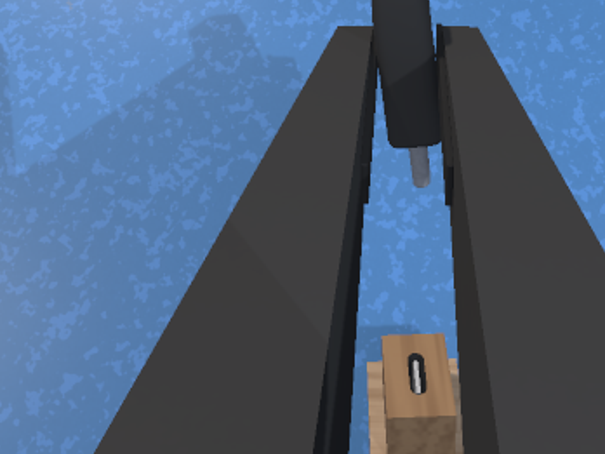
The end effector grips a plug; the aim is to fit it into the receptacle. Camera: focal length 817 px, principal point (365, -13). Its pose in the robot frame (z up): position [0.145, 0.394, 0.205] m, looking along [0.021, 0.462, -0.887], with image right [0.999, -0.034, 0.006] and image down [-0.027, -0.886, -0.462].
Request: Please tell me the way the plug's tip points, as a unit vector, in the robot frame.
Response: [0.11, -0.75, -0.65]
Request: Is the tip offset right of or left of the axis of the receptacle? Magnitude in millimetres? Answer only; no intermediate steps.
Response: right, 0.4 mm
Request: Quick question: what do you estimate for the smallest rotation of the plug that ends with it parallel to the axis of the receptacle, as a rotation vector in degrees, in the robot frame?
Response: [10, 5, -4]
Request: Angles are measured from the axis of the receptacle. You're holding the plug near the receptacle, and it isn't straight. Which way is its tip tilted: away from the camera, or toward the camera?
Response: toward
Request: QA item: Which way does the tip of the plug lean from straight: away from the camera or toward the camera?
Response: The tip leans 9° toward the camera.
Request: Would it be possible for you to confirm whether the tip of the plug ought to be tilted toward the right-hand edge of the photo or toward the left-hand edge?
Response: It ought to be tilted toward the left-hand edge.
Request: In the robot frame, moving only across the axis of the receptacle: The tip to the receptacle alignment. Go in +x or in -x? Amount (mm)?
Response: -x, 0.1 mm
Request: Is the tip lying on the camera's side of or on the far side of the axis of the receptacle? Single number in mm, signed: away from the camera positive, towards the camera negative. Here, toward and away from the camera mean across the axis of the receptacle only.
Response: -3.2
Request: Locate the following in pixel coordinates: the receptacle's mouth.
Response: (417, 373)
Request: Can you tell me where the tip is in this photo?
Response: (421, 175)
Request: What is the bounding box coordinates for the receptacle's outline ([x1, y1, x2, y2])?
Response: [407, 353, 427, 394]
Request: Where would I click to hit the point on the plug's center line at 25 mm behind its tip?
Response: (401, 14)
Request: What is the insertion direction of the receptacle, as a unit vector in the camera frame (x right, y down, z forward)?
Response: [0.02, 0.92, 0.39]
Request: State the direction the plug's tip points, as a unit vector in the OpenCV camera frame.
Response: [0.13, 0.96, 0.23]
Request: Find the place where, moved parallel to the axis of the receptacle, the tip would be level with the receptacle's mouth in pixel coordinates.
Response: (419, 388)
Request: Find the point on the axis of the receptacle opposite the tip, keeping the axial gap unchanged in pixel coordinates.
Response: (419, 162)
